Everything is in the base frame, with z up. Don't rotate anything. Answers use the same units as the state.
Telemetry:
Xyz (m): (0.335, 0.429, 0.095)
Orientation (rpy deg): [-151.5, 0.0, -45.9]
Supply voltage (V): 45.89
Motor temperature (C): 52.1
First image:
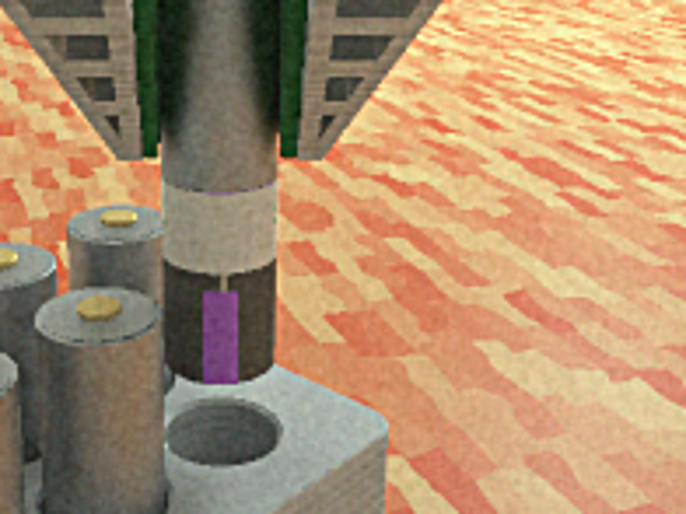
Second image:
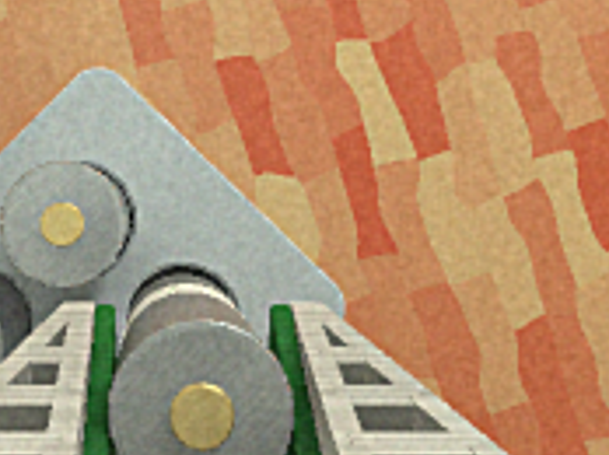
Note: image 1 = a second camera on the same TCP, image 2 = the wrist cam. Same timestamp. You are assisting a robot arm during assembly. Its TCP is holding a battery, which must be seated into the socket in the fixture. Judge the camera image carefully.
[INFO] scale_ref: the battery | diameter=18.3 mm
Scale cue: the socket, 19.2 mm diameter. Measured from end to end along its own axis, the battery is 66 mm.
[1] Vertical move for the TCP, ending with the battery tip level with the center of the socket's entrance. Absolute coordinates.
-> (0.335, 0.429, 0.082)
